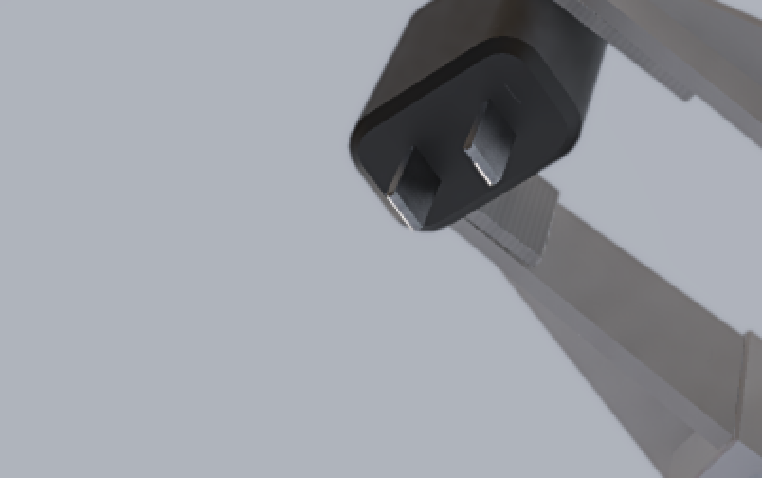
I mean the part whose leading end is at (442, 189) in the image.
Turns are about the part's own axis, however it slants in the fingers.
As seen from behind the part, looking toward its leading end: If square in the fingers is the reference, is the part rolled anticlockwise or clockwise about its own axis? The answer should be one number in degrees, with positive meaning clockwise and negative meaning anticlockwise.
-16.8
